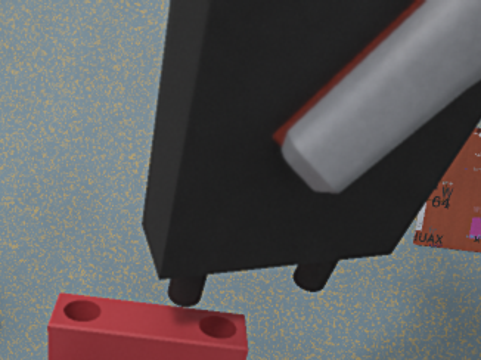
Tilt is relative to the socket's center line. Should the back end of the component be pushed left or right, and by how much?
Left, 3°
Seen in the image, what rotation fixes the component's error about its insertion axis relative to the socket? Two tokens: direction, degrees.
clockwise 19
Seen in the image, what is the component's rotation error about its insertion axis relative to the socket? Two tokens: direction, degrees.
anticlockwise 19
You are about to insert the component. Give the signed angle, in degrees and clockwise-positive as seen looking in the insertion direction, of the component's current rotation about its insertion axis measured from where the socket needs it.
-19°
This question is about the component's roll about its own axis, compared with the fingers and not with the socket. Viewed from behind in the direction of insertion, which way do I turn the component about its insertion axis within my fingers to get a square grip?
Clockwise
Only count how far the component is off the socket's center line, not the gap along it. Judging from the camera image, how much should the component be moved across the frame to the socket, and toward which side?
17.5 mm toward the left
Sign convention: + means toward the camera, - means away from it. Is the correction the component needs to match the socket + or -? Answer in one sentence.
The correction is +.
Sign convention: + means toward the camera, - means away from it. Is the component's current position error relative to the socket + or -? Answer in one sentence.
The error is -.
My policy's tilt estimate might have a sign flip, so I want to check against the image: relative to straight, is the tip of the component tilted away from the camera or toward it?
The tip is tilted away from the camera.
